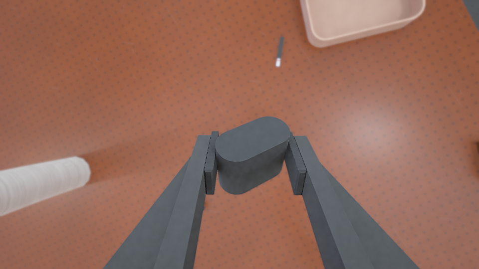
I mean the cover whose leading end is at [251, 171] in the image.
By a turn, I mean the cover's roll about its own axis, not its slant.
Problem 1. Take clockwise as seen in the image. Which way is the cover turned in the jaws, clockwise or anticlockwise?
anticlockwise
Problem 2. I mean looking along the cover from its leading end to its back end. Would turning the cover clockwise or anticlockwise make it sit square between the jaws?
anticlockwise
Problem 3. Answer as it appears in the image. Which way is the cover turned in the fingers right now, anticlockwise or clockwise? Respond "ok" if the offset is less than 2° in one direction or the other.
anticlockwise
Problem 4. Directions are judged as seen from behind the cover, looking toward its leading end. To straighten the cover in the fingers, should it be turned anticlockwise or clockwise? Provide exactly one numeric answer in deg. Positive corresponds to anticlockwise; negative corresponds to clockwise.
-31.2
